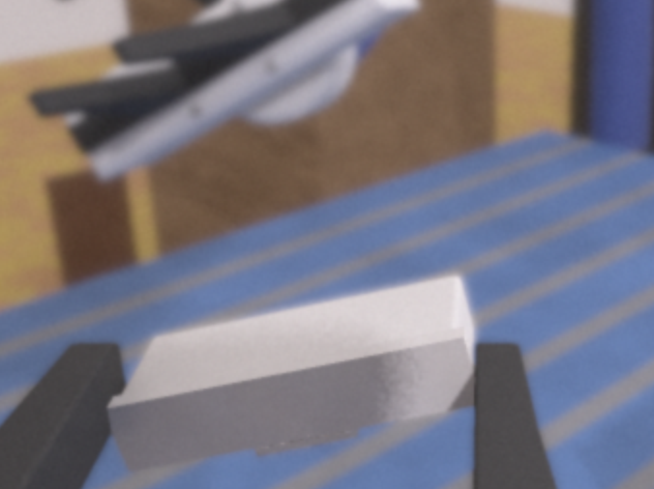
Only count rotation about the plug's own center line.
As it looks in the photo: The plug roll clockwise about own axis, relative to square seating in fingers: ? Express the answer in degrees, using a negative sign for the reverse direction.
-12.8
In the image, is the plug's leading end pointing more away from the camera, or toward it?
Away
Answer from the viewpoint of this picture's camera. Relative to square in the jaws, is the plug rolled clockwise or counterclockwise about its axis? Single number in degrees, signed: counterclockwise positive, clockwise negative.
12.8
